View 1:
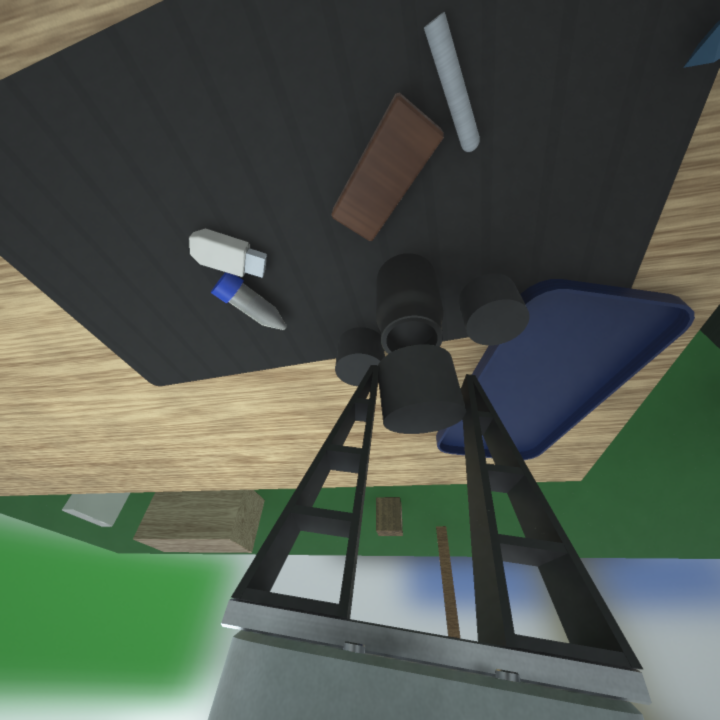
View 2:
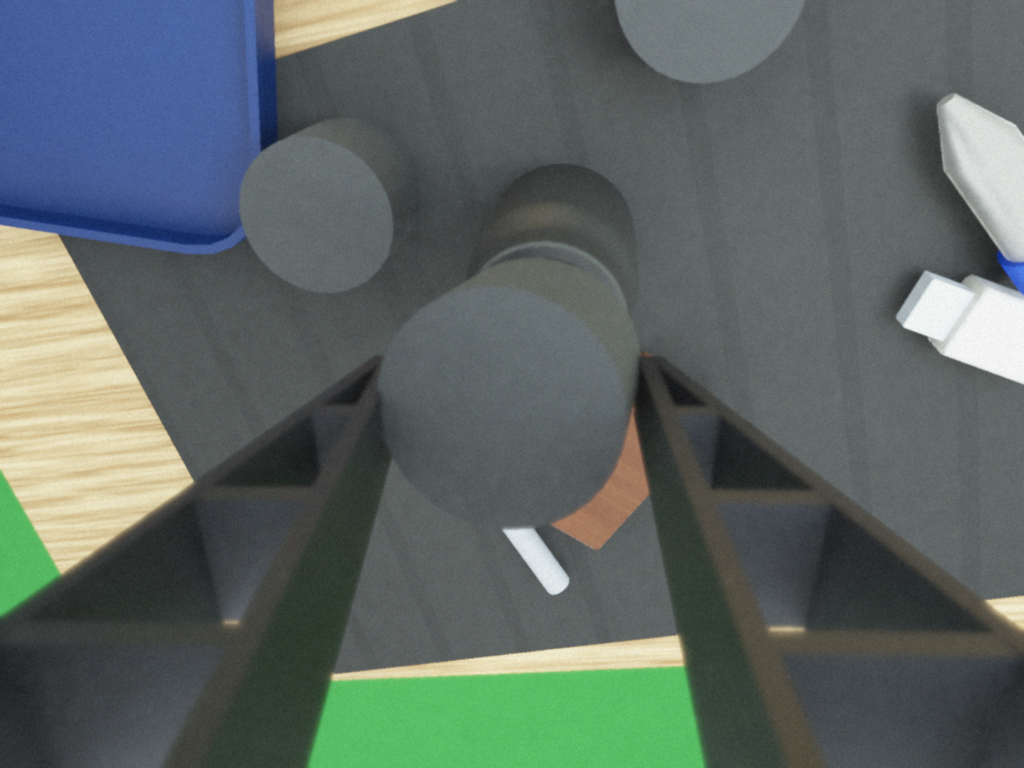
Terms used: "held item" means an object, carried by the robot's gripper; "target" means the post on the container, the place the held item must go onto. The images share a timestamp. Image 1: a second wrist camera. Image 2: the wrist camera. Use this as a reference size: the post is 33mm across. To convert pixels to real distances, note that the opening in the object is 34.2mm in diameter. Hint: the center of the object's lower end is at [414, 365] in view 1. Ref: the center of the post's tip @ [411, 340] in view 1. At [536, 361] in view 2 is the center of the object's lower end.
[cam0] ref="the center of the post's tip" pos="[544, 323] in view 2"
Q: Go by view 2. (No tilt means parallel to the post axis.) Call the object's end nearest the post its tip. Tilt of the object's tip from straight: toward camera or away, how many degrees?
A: Away, 9°
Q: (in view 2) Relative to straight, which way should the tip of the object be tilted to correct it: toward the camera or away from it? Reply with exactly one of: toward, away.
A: toward
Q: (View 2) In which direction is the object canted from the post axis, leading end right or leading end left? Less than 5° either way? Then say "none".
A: right
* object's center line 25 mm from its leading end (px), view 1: [423, 412]
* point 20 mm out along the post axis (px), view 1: [414, 368]
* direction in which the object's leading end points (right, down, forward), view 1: [-0.07, -0.84, 0.55]
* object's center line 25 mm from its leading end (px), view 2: [502, 406]
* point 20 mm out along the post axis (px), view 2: [535, 367]
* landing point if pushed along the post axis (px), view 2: [544, 322]
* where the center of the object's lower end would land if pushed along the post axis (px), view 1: [411, 341]
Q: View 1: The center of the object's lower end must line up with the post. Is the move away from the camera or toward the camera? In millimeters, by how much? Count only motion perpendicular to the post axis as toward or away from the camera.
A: toward, 0.2 mm
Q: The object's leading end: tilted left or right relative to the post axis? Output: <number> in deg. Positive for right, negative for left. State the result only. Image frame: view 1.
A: -4
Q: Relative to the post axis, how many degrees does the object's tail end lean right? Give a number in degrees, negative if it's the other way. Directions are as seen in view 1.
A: 4
